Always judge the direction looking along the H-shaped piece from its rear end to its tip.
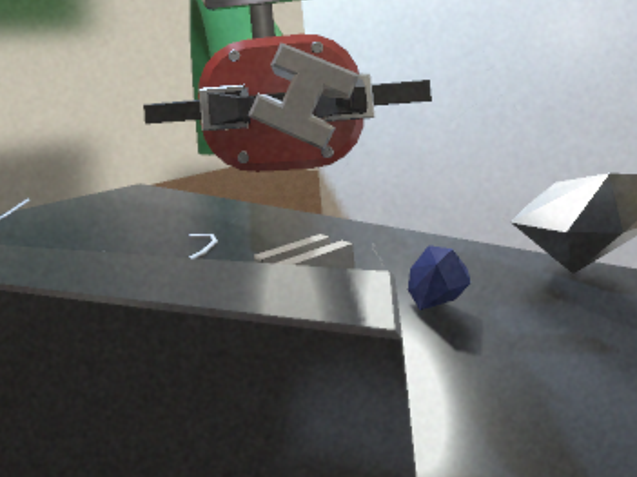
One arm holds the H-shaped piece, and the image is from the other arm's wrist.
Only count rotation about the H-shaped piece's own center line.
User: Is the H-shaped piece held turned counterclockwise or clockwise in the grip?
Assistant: Counterclockwise
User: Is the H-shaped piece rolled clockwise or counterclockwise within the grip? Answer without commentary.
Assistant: Counterclockwise
